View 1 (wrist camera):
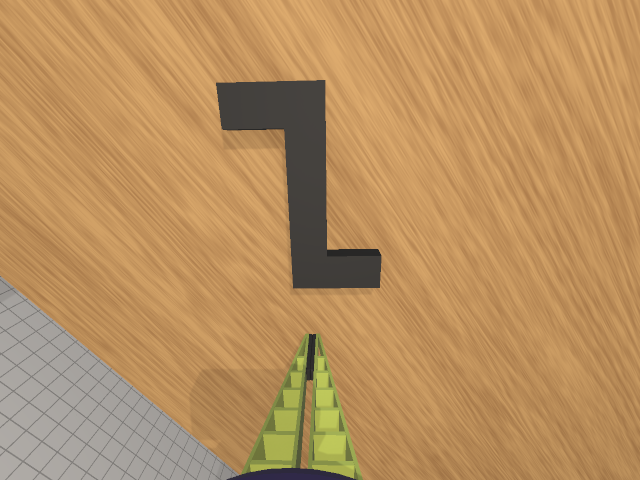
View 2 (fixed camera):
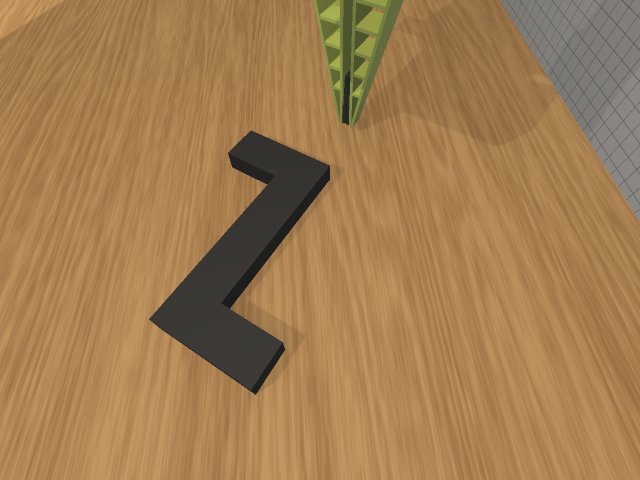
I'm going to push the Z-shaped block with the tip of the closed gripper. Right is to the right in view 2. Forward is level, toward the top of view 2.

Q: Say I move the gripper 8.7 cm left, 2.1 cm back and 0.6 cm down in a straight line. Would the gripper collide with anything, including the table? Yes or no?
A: Yes
